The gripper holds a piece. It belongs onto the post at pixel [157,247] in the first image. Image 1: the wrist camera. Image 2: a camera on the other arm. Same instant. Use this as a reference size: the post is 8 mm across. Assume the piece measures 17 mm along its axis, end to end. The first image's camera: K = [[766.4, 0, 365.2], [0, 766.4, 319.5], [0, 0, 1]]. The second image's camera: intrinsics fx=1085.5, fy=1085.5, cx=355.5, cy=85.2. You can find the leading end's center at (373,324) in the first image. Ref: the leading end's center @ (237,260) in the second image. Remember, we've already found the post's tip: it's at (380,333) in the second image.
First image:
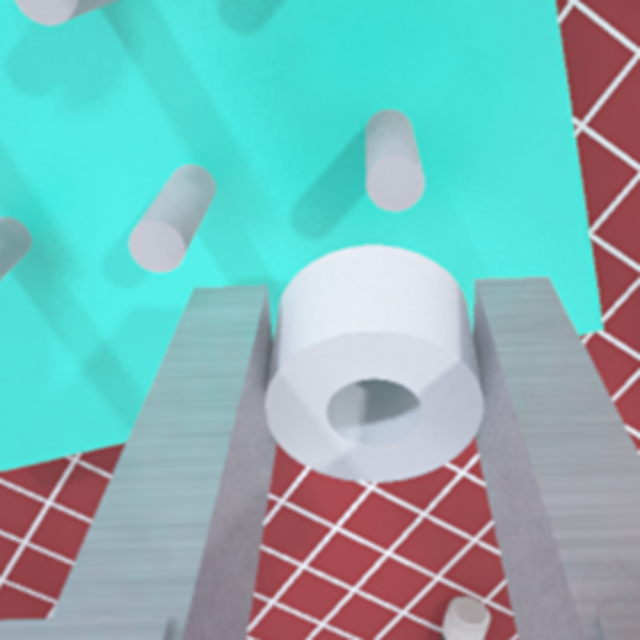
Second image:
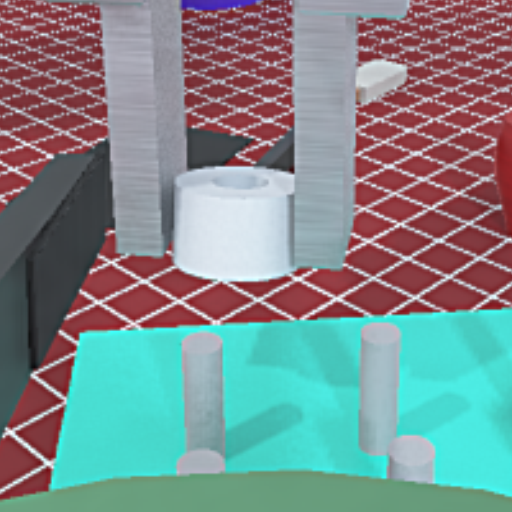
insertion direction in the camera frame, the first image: [-0.01, -0.48, 0.88]

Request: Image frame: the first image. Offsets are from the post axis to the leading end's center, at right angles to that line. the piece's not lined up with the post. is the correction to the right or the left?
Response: to the left

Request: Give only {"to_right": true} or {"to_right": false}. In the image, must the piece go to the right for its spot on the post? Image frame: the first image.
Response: {"to_right": false}
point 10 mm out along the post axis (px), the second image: (381,289)
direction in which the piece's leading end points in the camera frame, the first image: [0.00, -0.64, 0.77]
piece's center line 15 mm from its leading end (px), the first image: (374,402)

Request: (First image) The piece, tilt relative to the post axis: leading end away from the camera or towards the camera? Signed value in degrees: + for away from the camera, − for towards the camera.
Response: -11

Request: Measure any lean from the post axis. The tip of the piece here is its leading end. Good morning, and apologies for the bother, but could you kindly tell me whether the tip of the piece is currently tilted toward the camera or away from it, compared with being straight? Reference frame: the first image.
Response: Toward
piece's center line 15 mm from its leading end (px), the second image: (240,190)

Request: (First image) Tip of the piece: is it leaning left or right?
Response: Left.

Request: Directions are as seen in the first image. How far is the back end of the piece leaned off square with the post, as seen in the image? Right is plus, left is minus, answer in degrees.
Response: 3°
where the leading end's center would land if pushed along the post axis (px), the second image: (238,298)
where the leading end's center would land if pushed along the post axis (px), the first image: (372,294)
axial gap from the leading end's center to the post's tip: 9 mm

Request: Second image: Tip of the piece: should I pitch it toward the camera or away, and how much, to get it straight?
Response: Away, 11°
